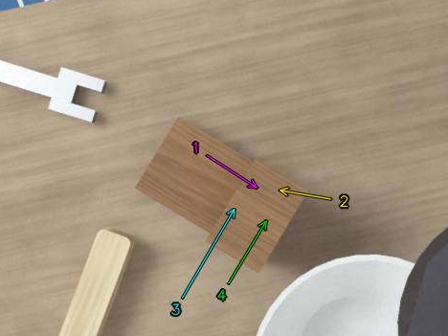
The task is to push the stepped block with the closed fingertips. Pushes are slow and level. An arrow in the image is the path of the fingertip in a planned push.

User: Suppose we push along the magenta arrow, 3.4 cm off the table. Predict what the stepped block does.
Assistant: It slides, and turns clockwise by about 10° (seen from above).
